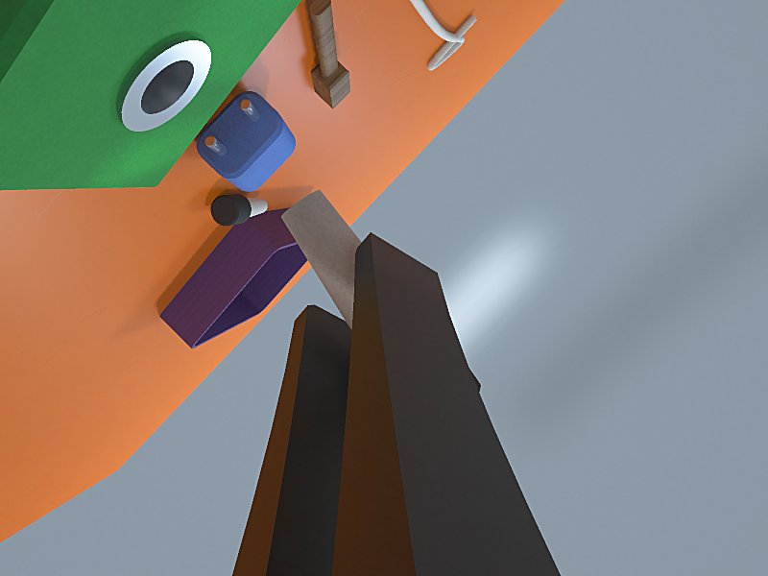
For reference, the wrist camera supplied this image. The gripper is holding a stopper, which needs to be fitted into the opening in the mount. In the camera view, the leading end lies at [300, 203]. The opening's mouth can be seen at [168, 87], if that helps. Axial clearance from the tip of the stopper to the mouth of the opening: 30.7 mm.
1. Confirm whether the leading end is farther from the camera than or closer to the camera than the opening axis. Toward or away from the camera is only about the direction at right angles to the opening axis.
farther

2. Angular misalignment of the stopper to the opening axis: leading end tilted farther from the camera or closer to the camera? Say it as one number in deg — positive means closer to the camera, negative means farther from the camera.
6

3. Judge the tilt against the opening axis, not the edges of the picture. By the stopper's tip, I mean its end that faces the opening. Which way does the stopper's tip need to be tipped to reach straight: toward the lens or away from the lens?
Away from the lens, by 6°.

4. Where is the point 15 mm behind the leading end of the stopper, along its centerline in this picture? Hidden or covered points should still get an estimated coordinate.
[348, 271]

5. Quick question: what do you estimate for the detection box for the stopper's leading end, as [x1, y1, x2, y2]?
[281, 189, 320, 217]

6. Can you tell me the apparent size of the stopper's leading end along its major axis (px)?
47 px

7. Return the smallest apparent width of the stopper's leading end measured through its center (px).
6 px

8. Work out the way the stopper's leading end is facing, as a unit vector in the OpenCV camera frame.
[-0.57, -0.82, -0.06]

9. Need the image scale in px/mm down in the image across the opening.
5.6

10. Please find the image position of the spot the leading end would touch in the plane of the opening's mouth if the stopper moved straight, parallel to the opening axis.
[179, 86]

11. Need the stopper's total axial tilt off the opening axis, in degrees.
12°
